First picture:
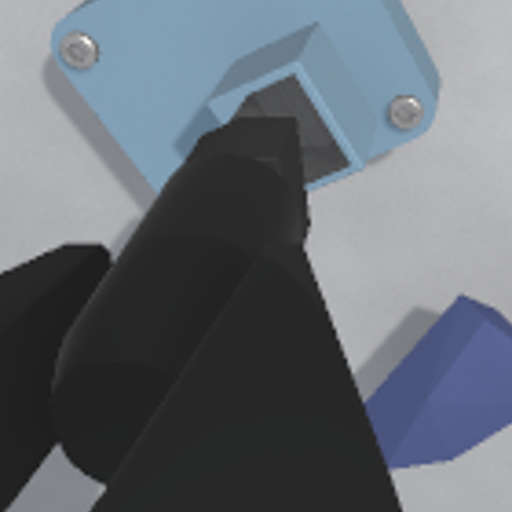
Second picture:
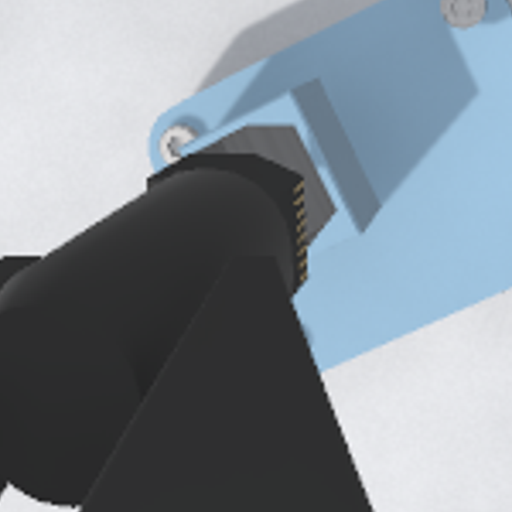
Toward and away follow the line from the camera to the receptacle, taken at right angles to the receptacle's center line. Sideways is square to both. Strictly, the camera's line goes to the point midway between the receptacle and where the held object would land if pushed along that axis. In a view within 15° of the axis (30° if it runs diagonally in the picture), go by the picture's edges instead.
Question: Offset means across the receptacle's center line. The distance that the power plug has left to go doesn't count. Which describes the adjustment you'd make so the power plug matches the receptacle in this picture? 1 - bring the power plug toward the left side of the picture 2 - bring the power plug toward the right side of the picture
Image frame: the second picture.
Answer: 1

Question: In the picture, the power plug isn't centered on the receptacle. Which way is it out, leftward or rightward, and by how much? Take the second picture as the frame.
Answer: Rightward, 1.0 mm

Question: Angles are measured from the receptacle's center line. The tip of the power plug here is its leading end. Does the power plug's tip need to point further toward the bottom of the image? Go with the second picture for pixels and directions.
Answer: Yes

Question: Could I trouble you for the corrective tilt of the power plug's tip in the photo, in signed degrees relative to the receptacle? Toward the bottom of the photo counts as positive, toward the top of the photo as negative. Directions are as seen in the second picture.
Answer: +2.1°

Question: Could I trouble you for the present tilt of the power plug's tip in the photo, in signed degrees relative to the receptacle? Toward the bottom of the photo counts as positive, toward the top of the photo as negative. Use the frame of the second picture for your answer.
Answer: -2.1°

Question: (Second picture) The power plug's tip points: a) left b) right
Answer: b

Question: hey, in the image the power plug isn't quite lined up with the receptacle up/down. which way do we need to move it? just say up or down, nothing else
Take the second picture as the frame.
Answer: up

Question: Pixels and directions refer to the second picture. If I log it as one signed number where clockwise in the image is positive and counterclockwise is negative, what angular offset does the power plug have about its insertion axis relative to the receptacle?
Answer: 24.7°

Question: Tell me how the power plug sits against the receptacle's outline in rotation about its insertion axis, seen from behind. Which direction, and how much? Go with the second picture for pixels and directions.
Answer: Clockwise, 24.7 degrees

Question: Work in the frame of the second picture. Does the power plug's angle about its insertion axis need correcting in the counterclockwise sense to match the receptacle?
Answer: Yes.
